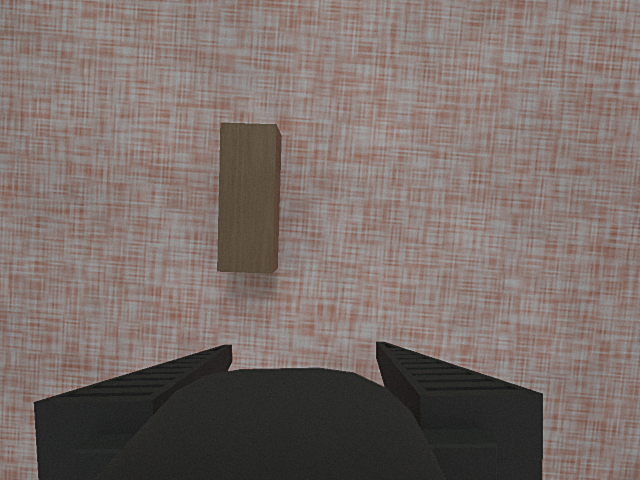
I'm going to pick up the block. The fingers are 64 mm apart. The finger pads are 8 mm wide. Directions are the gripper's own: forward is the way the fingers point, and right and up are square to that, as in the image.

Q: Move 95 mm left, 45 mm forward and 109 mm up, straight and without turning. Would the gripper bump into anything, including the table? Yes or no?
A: Yes

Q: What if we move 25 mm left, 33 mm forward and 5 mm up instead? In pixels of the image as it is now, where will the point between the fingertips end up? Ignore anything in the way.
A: (262, 319)

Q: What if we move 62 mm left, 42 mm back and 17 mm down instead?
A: (99, 461)

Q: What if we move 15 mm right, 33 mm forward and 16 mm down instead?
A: (335, 355)

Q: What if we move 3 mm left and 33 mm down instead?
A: (298, 424)

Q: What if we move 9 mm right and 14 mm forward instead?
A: (323, 340)

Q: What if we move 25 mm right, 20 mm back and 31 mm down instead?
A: (366, 452)
